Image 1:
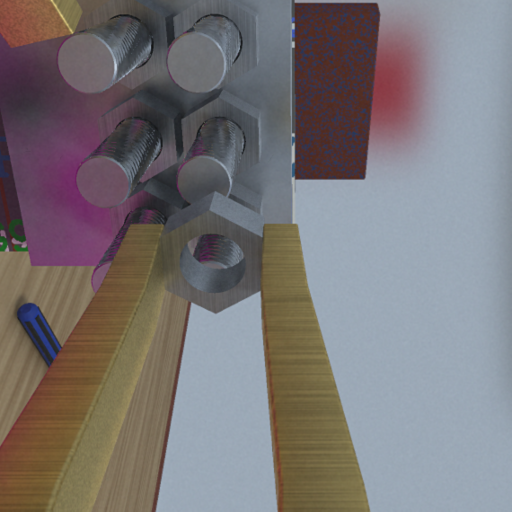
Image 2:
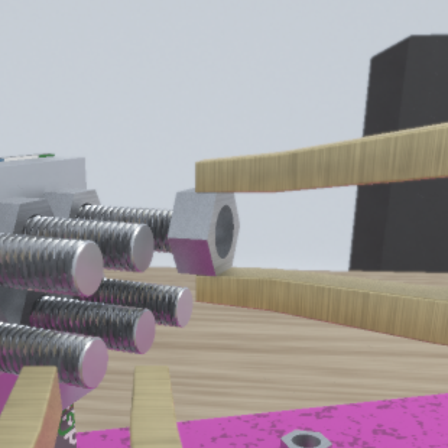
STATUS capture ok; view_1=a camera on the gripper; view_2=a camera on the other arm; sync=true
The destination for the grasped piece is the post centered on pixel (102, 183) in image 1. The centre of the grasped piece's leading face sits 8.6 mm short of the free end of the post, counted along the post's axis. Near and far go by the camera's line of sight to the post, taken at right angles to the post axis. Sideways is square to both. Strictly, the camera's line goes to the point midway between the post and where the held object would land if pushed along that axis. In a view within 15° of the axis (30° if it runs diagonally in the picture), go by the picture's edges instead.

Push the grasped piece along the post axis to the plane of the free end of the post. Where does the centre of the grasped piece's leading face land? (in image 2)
(162, 228)

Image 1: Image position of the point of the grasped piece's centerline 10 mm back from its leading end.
(214, 257)

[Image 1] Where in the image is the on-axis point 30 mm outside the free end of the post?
(66, 225)

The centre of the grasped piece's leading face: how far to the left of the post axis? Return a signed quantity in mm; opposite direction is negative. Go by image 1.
-35.0

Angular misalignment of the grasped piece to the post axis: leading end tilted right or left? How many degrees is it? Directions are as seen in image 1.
Left, 1 degree

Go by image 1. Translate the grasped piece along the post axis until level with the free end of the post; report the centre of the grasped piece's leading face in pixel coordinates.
(221, 228)

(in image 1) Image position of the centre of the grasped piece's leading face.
(218, 241)

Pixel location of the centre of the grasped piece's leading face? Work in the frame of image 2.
(186, 230)

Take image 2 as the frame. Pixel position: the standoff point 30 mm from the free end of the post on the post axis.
(229, 344)

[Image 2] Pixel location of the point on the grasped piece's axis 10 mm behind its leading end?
(214, 231)

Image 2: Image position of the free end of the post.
(145, 332)
